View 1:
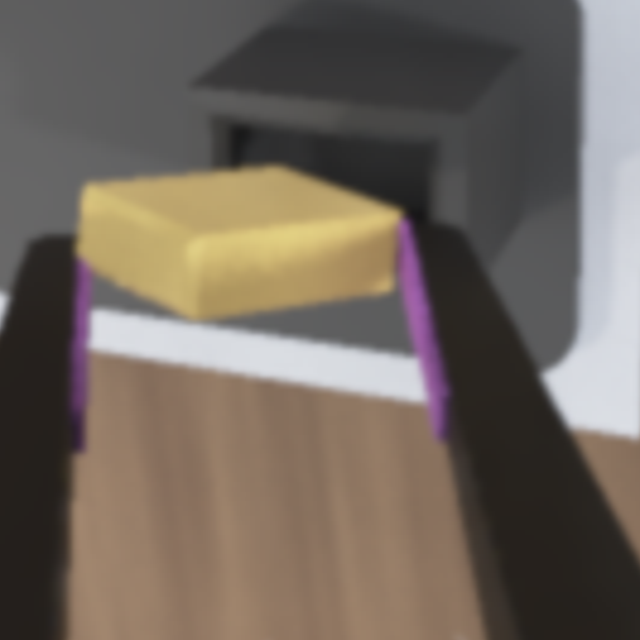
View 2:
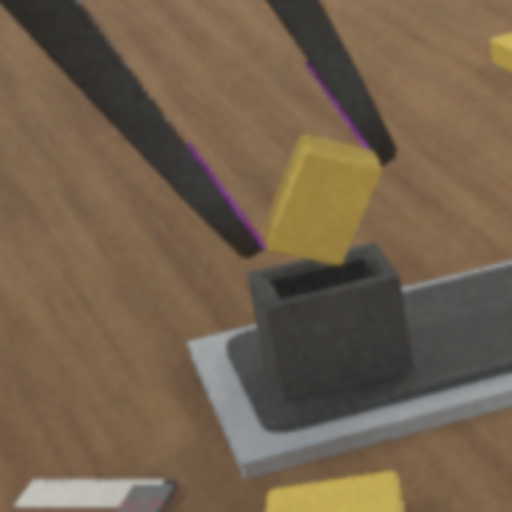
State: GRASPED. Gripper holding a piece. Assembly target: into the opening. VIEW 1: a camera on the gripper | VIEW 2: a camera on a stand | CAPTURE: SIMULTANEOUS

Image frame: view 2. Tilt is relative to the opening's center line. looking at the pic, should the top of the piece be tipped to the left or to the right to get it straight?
left
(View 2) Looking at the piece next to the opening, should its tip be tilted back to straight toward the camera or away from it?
Its tip should be tilted back toward the camera.
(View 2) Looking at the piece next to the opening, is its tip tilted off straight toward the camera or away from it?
Its tip is tilted off away from the camera.
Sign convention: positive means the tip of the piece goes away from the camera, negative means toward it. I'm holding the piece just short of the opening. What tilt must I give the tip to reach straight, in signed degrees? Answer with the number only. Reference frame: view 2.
-7
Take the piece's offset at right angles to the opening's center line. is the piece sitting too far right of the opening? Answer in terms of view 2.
no
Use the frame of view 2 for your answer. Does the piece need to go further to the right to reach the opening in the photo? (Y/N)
Y
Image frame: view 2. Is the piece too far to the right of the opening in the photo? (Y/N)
N
